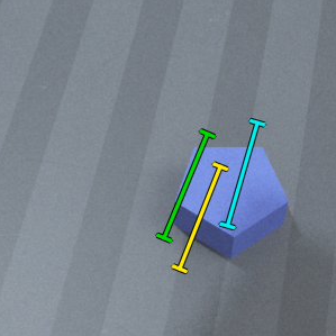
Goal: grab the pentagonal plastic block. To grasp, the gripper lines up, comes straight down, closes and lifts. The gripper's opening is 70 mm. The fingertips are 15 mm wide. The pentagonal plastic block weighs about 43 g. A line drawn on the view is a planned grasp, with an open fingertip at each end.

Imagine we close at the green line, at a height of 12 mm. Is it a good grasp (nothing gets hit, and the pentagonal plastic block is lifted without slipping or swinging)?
Yes.
